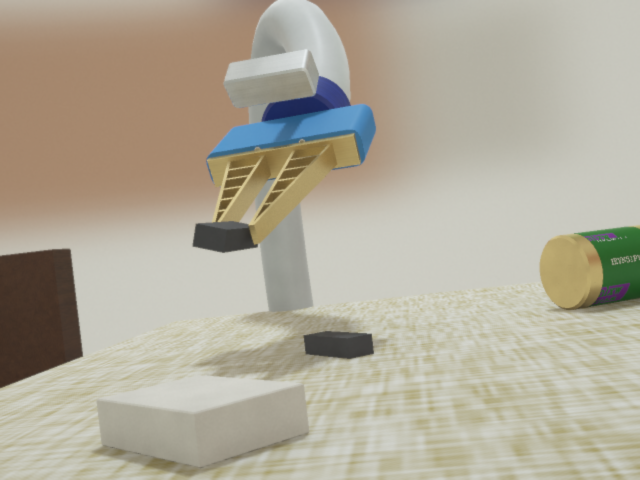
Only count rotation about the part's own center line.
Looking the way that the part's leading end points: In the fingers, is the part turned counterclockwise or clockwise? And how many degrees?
Counterclockwise, 18 deg
